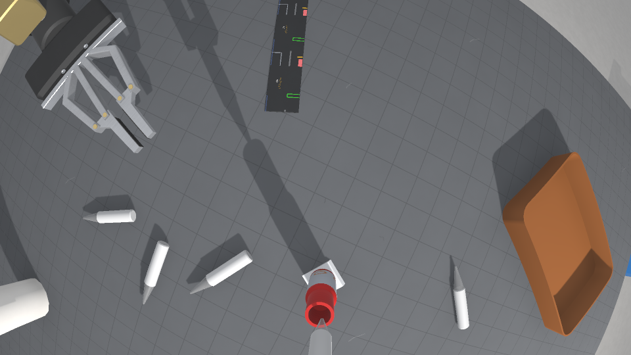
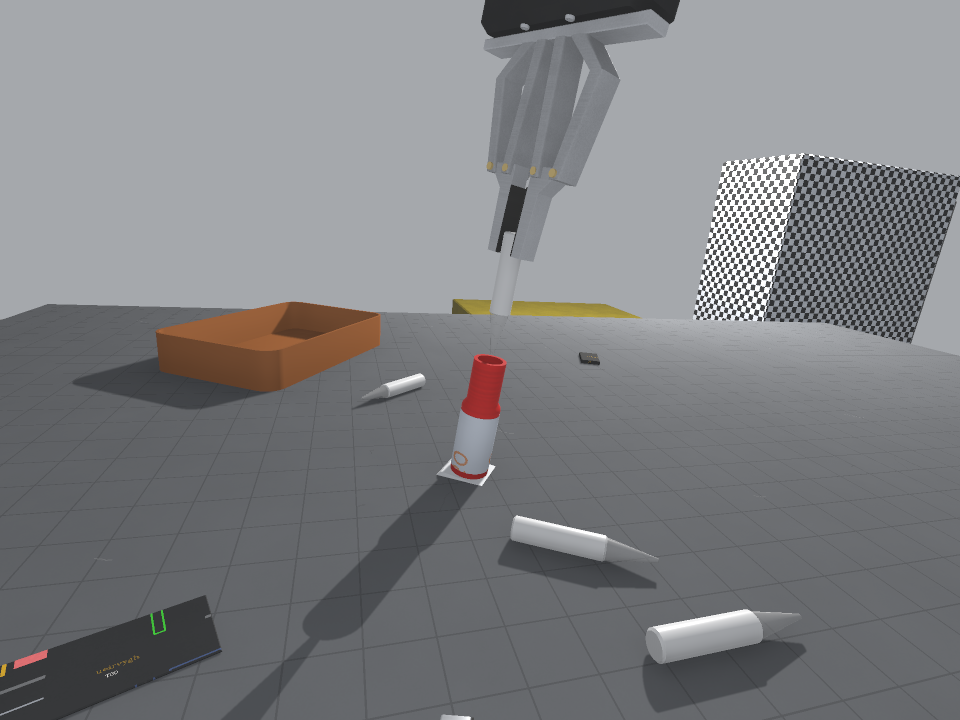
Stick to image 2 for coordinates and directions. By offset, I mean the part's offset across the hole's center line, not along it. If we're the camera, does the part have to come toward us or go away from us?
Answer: toward us
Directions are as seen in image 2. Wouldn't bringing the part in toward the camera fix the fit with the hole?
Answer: Yes
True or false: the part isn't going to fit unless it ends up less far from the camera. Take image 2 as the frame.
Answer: True
